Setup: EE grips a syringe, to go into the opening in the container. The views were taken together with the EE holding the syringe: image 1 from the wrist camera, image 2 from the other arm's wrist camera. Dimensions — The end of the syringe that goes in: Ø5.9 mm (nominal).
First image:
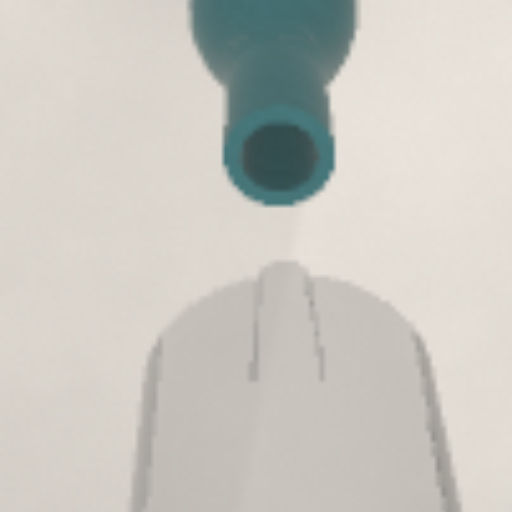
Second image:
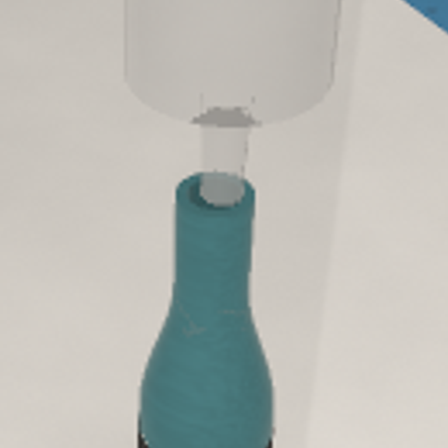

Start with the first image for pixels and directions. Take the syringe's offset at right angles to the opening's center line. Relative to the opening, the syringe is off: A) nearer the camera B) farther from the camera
B
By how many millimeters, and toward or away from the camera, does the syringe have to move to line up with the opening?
9.1 mm toward the camera.
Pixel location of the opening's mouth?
[279, 157]
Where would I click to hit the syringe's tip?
[283, 282]
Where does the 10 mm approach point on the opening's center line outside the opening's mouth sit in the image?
[281, 211]
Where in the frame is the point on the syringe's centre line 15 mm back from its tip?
[288, 382]
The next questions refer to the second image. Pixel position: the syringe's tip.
[221, 194]
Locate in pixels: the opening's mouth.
[215, 194]
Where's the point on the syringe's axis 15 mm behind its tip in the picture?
[227, 84]
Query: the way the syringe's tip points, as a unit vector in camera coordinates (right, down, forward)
[0.06, 0.79, 0.61]
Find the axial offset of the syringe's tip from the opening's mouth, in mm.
6.6
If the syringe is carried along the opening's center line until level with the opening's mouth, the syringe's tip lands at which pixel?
[219, 238]
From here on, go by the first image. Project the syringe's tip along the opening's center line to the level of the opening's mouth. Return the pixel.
[282, 245]
